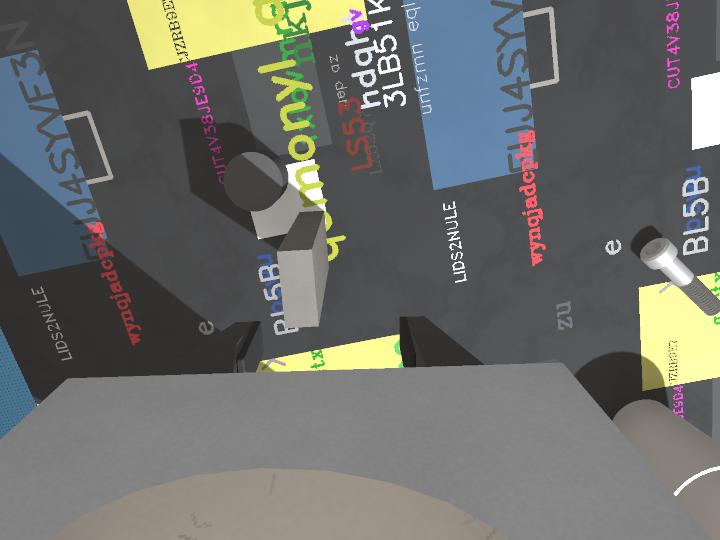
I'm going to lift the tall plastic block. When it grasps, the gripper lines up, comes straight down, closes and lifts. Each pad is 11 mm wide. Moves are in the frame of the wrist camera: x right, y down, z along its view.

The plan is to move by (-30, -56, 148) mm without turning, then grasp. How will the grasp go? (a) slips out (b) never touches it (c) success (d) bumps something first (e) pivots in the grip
b

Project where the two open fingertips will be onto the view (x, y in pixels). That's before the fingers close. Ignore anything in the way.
(261, 215) and (333, 212)

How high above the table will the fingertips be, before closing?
89 mm

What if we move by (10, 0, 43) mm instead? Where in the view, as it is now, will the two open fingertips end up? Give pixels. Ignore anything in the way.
(306, 323) and (414, 320)

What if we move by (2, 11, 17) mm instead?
(276, 359) and (399, 355)

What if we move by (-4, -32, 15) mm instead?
(259, 241) and (384, 238)

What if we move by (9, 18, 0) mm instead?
(289, 392) and (426, 387)

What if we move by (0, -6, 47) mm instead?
(284, 307) and (390, 303)

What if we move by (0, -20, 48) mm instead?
(285, 274) and (390, 270)

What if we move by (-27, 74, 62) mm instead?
(229, 480) and (328, 476)
